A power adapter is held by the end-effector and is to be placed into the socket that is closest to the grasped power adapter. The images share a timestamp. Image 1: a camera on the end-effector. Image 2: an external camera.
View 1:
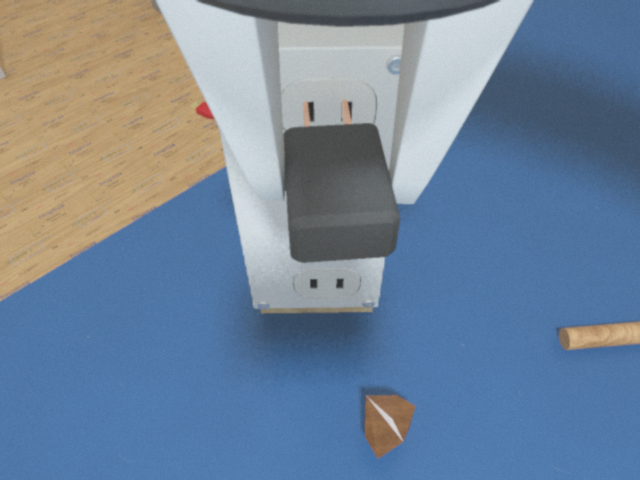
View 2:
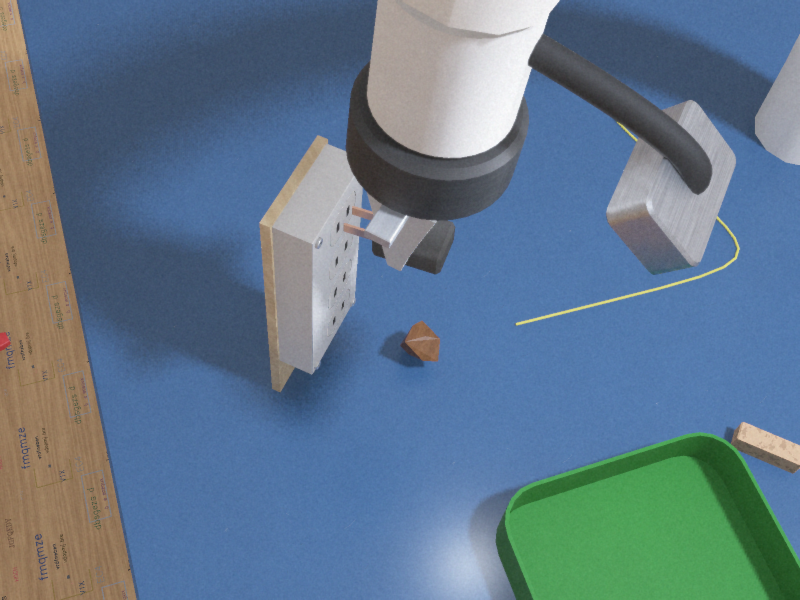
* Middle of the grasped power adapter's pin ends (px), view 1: (324, 108)
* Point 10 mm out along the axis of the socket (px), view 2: (359, 225)
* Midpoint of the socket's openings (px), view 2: (343, 219)
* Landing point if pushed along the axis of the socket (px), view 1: (324, 101)
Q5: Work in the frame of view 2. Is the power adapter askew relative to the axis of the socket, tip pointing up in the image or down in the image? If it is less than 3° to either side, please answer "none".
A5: Down
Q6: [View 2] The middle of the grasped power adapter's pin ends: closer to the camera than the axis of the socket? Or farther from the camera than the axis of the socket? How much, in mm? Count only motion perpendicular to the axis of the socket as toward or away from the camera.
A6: 4.0 mm closer
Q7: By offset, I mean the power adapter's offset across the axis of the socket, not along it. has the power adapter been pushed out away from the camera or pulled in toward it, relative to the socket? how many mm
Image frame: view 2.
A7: pulled in toward the camera, 4.0 mm
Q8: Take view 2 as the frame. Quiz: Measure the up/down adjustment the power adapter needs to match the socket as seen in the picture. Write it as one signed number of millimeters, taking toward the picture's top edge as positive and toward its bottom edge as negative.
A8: -1.4 mm
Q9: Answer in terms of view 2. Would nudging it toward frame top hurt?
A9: Yes
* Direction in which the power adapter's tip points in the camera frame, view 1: [-0.08, -0.74, 0.67]
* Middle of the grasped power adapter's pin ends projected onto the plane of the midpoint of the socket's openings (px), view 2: (342, 216)
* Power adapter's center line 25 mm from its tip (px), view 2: (390, 231)
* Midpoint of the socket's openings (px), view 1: (327, 111)
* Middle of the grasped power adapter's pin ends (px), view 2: (347, 218)
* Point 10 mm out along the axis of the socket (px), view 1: (328, 131)
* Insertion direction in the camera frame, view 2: [-0.91, -0.39, 0.14]
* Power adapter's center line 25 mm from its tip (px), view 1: (332, 157)
